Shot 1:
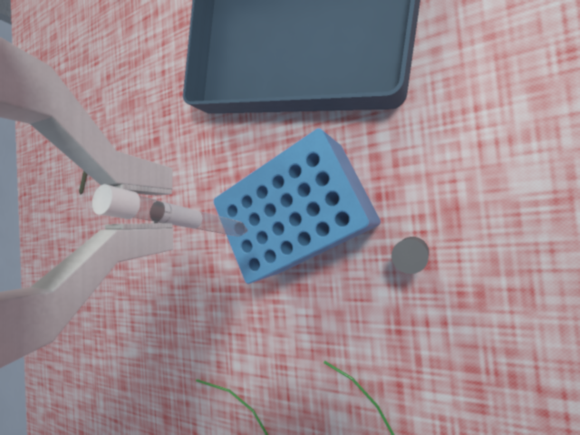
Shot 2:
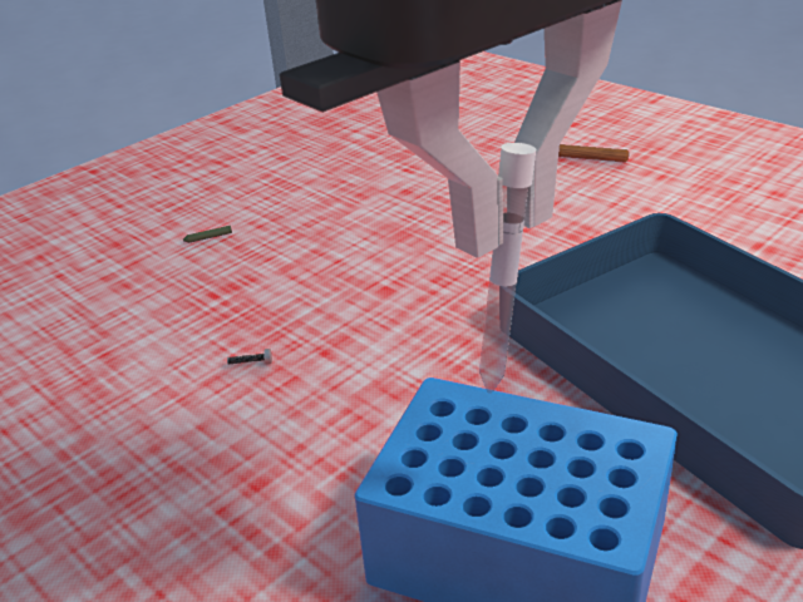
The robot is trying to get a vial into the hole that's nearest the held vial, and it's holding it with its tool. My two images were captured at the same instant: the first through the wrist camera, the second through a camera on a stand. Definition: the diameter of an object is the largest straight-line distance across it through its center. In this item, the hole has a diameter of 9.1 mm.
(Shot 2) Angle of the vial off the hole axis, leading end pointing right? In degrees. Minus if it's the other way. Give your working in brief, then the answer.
Leading end at (489, 391)
50 mm back along its center line: (506, 248)
If it were straight, that would be at (487, 257)
The difference has a component of 19.1 px right
At about 3.48 px/mm, that's 19.1 / 3.48 = 5.5 mm
Its tail end leans asin(5.5 / 50) = 6° that way, so its leading end points left
So: -6
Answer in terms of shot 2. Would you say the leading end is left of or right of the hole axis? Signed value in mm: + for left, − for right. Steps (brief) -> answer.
Leading end at (489, 391), hole at (489, 475)
Gap along the axis ≈ 37.6 mm
Pushed straight in, it lands at (490, 476)
Its miss has a component of 1.1 px right
Scale that way ≈ 2.94 px/mm
Offset = 1.1 / 2.94 = 0.4 mm
So: -0.4
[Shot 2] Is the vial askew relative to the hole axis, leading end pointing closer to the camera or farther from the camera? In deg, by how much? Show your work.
If it were straight, the vial would be seen about 50° from end-on
It's seen about 57° from end-on
Its tail end leans 57 - 50 = 7° farther from the camera, so its leading end points closer to the camera
So: closer, 7 degrees
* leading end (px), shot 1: (246, 230)
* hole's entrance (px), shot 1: (277, 228)
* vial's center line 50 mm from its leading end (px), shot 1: (177, 215)
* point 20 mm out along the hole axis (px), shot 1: (262, 229)
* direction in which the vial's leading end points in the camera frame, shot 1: [0.43, 0.16, 0.89]
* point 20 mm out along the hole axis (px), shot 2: (489, 432)
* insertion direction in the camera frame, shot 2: [0.06, 0.83, 0.56]
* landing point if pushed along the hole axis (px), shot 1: (278, 228)
